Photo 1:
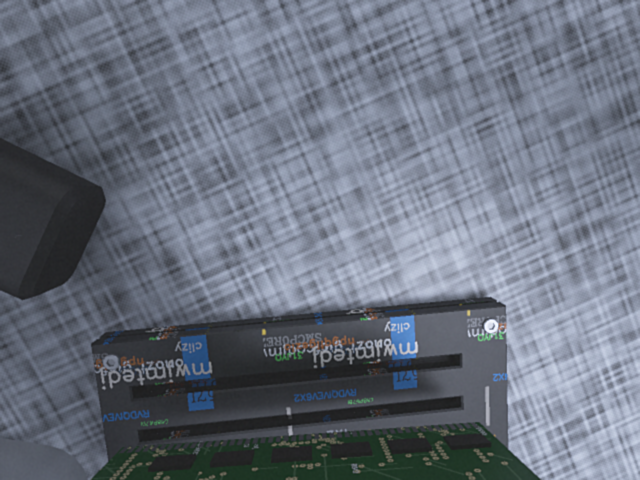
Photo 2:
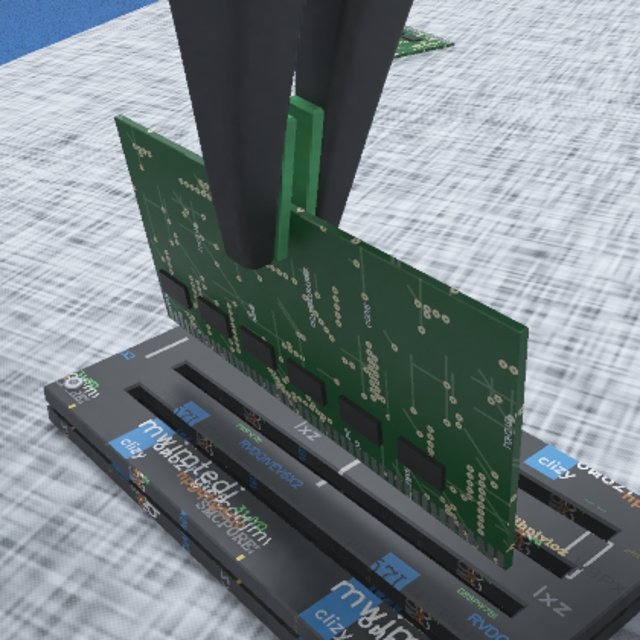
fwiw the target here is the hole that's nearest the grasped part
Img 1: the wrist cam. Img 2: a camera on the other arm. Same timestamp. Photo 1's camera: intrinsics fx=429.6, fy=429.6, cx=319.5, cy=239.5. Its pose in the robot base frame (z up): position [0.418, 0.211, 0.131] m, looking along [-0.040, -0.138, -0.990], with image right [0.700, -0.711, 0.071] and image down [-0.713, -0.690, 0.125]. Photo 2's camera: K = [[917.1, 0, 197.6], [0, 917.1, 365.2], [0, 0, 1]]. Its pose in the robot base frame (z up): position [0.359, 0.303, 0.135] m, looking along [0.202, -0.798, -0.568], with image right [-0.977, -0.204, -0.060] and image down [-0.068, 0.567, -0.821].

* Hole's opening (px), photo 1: (303,419)
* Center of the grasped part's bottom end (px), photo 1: (303,437)
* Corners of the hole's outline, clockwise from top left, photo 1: (138,431), (460,397), (460,408), (140,442)
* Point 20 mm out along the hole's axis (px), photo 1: (306,462)
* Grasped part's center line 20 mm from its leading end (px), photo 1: (302,473)
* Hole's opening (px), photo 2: (318,465)
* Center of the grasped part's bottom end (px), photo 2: (310,419)
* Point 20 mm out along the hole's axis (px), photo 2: (320,386)
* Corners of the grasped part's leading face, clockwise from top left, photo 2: (174,322), (180,318), (500,556), (493,562)
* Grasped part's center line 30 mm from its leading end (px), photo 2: (291,300)
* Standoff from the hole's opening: 0.0135 m
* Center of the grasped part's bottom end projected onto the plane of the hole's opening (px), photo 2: (309,472)
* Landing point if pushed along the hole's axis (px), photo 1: (301,410)
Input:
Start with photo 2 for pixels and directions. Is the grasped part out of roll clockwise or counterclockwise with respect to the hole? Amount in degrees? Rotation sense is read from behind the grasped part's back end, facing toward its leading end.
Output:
Clockwise, 1°
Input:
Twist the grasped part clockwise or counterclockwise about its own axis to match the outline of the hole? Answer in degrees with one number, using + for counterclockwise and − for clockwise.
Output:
1
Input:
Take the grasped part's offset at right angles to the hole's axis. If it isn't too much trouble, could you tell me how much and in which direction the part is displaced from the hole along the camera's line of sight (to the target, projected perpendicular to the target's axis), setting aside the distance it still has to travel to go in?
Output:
2.2 mm toward the camera
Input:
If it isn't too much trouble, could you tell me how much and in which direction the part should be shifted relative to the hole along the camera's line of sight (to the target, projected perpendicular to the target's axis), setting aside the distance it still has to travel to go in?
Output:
2.2 mm away from the camera
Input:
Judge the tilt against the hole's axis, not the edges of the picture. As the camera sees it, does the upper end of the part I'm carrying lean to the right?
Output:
No
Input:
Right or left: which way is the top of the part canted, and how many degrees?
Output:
Left, 6 degrees
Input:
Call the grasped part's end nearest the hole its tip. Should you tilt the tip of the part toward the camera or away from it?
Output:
toward
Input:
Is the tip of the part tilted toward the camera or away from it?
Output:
away
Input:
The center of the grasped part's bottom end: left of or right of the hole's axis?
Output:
Left
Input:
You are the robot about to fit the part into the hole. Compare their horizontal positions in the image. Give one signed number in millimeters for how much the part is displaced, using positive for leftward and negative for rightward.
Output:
+1.9 mm
